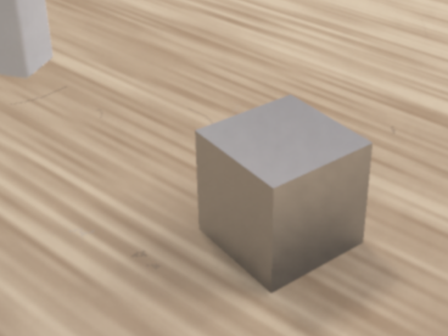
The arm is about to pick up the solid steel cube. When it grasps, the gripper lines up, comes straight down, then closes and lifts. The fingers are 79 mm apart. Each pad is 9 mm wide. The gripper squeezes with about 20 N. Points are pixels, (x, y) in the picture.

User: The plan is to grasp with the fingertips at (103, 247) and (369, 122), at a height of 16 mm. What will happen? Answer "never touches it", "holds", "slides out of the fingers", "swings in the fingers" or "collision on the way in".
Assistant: holds
